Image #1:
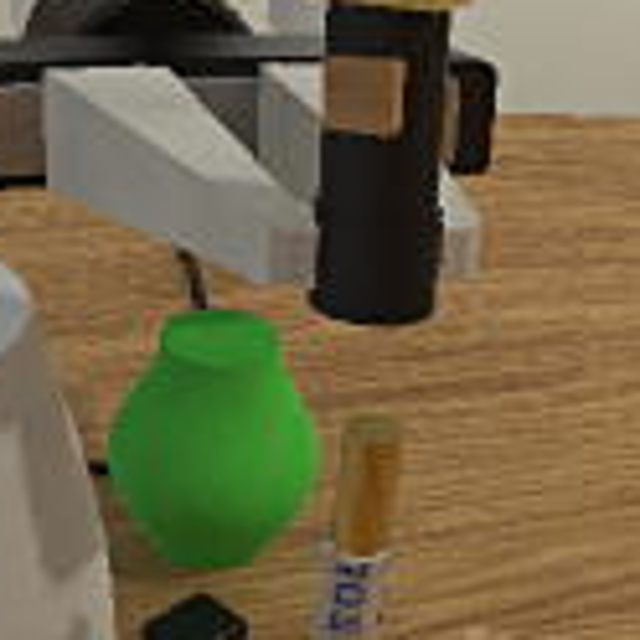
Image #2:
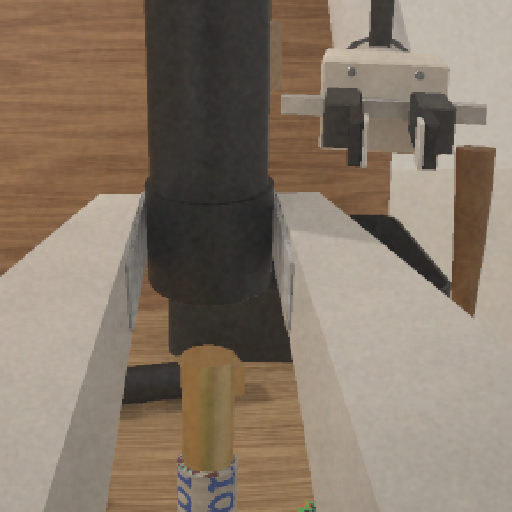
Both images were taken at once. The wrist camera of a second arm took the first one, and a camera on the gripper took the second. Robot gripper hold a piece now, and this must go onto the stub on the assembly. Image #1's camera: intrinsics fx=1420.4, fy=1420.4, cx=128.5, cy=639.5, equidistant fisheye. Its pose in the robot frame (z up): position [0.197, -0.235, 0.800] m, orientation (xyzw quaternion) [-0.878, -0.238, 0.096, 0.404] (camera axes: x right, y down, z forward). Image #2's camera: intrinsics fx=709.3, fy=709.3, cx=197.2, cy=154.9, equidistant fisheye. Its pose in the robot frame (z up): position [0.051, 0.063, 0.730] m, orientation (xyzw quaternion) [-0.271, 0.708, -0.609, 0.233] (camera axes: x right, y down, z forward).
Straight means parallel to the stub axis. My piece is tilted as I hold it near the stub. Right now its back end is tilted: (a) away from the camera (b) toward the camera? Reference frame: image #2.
b

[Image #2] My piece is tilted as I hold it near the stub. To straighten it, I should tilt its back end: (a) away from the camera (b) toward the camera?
a

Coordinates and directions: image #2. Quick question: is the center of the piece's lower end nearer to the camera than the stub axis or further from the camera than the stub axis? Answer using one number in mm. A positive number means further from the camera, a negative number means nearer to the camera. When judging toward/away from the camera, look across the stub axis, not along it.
-8.5

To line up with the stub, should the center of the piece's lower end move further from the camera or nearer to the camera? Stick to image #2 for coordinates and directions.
further

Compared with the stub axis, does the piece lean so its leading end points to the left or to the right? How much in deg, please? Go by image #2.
1 degree right
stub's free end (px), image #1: (375,428)
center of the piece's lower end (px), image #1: (370,306)
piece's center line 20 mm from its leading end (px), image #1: (378,193)
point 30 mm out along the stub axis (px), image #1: (396,272)
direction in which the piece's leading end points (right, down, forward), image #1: [0.00, 0.85, 0.53]
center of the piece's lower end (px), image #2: (209,277)
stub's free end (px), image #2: (208,356)
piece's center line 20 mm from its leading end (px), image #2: (209,170)
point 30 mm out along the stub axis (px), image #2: (208,208)
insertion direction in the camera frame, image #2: [0.00, 0.99, 0.15]
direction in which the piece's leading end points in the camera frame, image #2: [0.01, 0.95, 0.30]
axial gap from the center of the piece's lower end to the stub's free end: 19.4 mm
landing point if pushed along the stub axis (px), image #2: (209,375)
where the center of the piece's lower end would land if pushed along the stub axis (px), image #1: (358,402)
